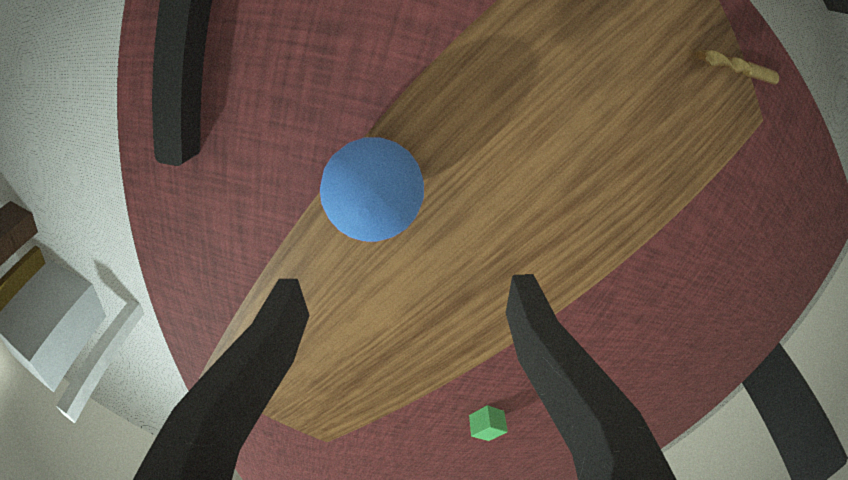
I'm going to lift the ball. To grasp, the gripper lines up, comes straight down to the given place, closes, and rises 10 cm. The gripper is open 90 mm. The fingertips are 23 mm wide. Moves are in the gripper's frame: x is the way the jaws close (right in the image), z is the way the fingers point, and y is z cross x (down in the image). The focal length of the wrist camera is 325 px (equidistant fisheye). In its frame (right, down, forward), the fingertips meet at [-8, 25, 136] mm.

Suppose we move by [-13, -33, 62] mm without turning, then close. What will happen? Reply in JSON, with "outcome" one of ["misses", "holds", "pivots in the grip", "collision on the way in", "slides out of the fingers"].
{"outcome": "holds"}

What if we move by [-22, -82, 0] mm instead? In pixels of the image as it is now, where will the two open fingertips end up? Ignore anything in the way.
[209, 120] and [465, 94]

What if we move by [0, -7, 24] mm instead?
[314, 255] and [499, 251]

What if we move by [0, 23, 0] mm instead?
[316, 332] and [501, 330]

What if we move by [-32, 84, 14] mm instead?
[299, 375] and [434, 380]

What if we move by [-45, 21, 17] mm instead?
[249, 304] and [407, 307]

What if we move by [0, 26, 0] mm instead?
[317, 336] and [500, 334]

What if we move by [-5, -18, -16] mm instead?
[269, 291] and [511, 288]

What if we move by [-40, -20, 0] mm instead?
[215, 261] and [413, 259]
